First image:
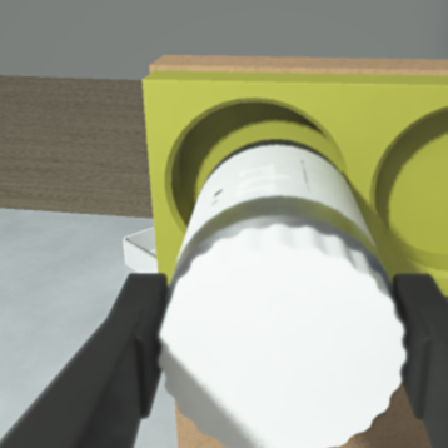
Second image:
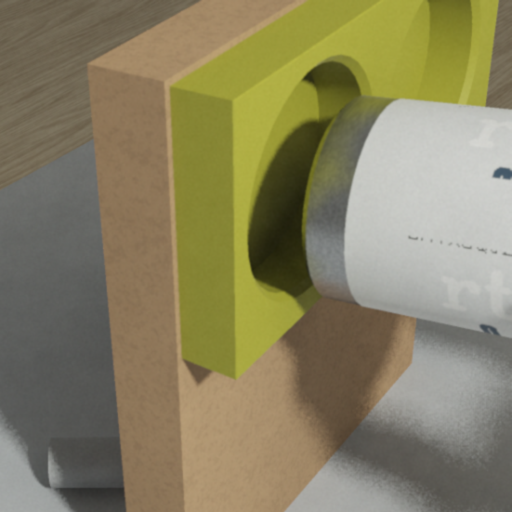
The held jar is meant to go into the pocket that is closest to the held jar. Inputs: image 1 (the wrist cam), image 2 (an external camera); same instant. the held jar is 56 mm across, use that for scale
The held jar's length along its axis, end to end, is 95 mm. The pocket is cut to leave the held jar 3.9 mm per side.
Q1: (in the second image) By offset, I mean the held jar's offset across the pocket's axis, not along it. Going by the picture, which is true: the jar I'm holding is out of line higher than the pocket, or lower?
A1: lower
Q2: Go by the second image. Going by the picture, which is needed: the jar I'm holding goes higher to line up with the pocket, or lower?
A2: higher
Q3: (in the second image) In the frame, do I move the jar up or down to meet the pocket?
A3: up
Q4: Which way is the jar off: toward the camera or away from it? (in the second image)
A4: Away from the camera, 10.2 mm.
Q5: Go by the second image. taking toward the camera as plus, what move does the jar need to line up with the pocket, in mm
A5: +10.2 mm
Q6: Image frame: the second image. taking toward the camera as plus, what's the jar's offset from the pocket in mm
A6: -10.2 mm
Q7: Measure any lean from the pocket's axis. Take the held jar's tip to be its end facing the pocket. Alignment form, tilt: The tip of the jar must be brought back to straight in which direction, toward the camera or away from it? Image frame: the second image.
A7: The tip must be brought back 2° away from the camera.
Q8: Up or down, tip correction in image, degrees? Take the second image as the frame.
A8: Up 6°
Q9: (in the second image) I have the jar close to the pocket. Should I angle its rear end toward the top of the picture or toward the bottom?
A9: Bottom
